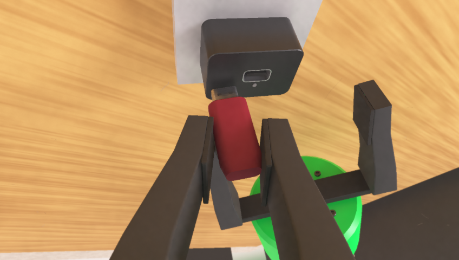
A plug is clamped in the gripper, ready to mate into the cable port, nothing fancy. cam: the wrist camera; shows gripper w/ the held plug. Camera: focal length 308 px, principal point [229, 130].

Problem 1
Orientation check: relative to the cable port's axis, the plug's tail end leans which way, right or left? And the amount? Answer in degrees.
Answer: 1° right

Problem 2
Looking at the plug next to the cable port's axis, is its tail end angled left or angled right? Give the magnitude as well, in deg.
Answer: 1° right

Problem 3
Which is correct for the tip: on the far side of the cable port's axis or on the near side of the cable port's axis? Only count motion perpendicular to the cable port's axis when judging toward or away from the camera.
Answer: Far side
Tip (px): [223, 91]
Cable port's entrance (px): [256, 75]
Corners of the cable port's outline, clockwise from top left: [245, 71], [271, 69], [267, 80], [242, 81]
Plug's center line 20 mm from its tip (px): [232, 127]
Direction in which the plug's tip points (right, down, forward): [-0.20, -0.83, 0.51]
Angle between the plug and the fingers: 25°
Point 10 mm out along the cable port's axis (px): [261, 92]
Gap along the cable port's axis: 2.4 mm
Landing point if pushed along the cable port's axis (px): [222, 87]
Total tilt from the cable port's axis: 1°
